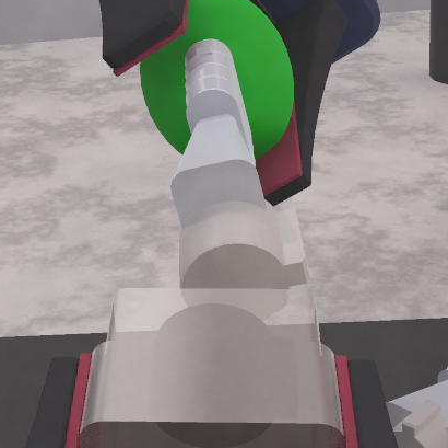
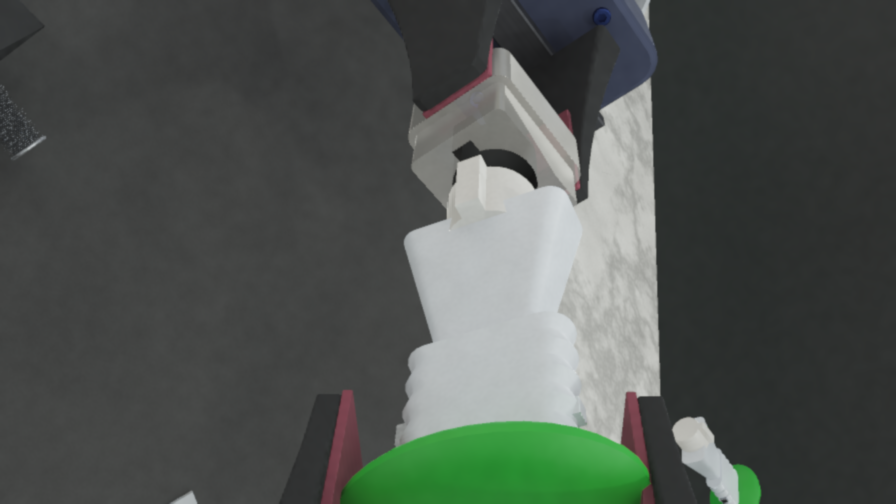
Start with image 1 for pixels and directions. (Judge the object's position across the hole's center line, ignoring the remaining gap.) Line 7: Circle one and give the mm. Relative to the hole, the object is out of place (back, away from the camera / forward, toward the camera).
Forward, toward the camera, 1.7 mm

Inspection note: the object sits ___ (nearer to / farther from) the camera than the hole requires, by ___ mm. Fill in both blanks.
Nearer to, 1.7 mm

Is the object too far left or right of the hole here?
right

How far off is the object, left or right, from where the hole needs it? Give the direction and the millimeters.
2.9 mm right

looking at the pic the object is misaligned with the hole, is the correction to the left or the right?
to the left

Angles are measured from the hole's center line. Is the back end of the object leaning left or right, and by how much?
Left, 3°

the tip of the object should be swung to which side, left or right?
left

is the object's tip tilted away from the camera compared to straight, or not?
no
